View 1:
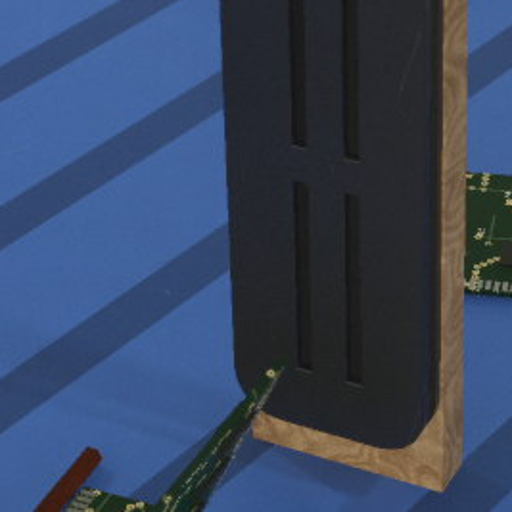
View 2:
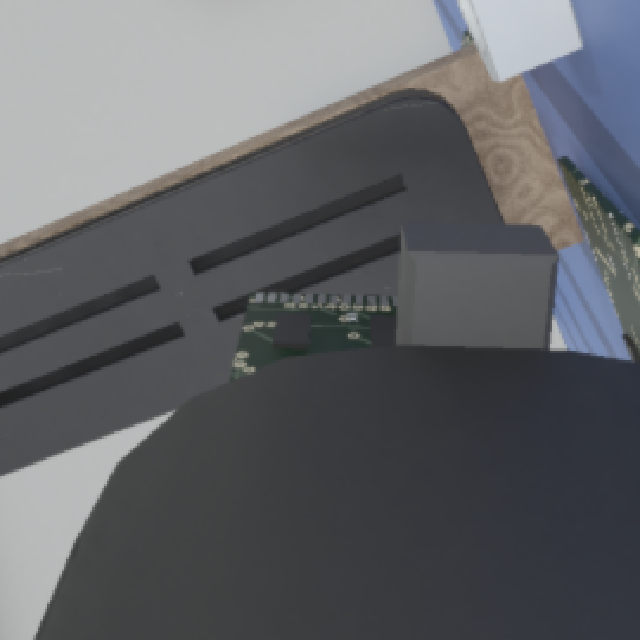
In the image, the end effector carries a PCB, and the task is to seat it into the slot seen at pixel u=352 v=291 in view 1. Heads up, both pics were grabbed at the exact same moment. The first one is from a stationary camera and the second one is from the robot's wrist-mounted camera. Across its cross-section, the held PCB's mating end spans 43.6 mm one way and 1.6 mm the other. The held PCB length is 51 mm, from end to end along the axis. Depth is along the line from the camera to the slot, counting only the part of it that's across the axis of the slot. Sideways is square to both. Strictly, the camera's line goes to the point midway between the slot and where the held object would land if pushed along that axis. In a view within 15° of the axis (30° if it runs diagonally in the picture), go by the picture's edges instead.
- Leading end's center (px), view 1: (244, 431)
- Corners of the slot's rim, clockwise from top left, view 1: (343, 193), (358, 197), (360, 385), (346, 382)
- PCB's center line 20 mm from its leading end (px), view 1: (192, 493)
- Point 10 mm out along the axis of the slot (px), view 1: (329, 318)
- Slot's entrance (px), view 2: (295, 226)
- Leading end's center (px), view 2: (384, 299)
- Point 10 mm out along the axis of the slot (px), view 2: (293, 244)
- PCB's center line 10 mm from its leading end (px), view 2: (387, 326)
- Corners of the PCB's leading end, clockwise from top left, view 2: (252, 291), (518, 299), (517, 308), (252, 300)
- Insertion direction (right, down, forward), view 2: [0.04, -0.29, 0.96]
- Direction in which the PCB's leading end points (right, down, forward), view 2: [0.04, -0.29, 0.96]
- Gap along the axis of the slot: 32.0 mm
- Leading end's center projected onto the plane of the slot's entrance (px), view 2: (377, 233)
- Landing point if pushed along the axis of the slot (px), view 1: (319, 340)
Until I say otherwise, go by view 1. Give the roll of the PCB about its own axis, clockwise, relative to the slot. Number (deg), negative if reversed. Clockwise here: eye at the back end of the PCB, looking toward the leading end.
25
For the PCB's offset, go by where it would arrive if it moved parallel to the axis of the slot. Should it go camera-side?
Yes.
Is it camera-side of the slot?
No.
